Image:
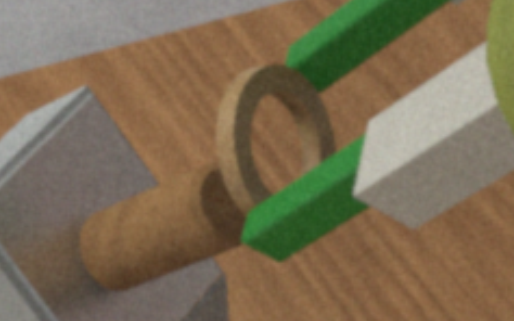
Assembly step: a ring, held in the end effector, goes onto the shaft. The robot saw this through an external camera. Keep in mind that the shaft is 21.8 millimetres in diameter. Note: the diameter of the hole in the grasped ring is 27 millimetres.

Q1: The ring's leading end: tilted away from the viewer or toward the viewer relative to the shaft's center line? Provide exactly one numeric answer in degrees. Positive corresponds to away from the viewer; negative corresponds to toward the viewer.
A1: -4.2
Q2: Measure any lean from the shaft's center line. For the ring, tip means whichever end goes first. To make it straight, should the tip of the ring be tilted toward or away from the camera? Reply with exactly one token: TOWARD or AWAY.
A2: AWAY
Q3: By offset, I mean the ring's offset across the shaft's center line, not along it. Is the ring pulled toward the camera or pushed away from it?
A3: pushed
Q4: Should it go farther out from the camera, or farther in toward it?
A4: Farther in toward the camera, 5.0 mm.
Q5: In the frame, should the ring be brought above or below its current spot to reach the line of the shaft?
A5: Below
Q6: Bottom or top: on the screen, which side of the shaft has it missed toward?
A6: top
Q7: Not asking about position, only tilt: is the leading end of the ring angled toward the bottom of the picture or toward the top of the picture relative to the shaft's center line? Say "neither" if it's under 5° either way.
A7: Up
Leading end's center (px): (268, 149)
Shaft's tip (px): (227, 203)
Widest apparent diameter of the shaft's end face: 72 px
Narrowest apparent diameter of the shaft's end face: 50 px
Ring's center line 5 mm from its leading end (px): (284, 146)
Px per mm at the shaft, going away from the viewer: 2.8
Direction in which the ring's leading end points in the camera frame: [-0.77, 0.15, 0.62]
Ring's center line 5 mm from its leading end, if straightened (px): (282, 143)
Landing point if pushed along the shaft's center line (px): (227, 166)
